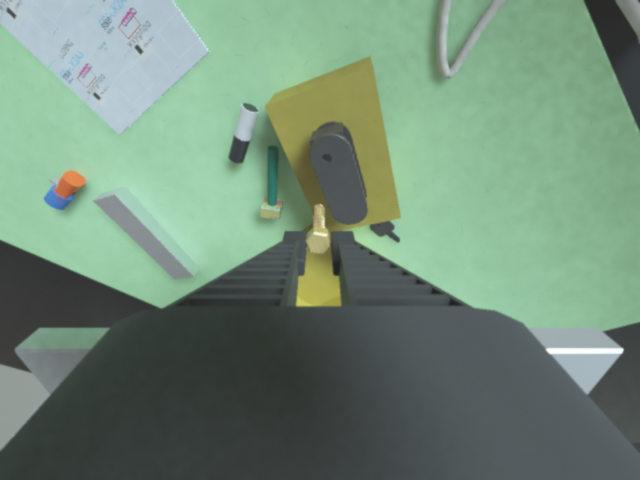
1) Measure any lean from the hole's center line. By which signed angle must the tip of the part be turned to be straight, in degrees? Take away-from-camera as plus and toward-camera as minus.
-14°
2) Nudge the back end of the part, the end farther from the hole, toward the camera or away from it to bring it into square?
Away from it
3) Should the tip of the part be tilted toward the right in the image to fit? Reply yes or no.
yes
